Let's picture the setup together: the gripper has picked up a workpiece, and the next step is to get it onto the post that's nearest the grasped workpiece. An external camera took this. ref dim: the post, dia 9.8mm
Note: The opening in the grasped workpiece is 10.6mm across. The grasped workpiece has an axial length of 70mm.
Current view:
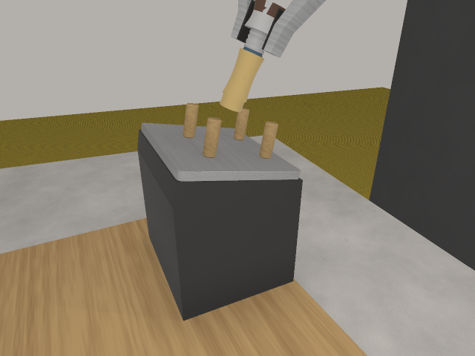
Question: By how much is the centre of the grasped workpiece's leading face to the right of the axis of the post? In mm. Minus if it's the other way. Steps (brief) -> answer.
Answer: Leading end at [229, 108], post at [214, 118]
Gap along the axis ≈ 8.1 mm
Pushed straight on, it lands at [228, 119]
Its miss has a component of 13.2 px to the right
Scale that way ≈ 1.44 px/mm
Offset = 13.2 / 1.44 = 9.2 mm
=> 9.2

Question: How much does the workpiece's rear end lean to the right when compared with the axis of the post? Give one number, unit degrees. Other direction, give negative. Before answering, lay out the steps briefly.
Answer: Leading end at [229, 108]
50 mm back along its center line: [259, 36]
If it were straight, that would be at [242, 31]
The difference has a component of 17.2 px to the right
At about 1.54 px/mm, that's 17.2 / 1.54 = 11.2 mm
Its rear end leans asin(11.2 / 50) = 13° that way, so its leading end points to the left
=> 13

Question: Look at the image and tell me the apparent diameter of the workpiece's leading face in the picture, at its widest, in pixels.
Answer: 23 px

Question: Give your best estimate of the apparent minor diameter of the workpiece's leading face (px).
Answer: 3 px

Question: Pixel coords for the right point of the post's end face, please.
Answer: [220, 119]

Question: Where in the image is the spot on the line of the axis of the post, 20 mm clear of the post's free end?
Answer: [219, 89]
